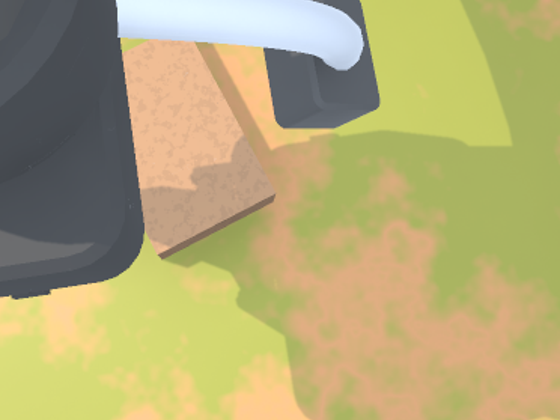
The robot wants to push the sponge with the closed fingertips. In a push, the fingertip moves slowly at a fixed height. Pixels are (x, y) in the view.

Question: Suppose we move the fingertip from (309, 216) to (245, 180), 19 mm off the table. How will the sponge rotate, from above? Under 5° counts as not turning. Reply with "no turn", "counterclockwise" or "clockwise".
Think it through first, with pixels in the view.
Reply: In the view, it goes mostly left.
The center of mass is at (172, 141).
The push's line passes through the center of mass.
Pushing left, through the center of mass, slides it with almost no turn.
Answer: no turn
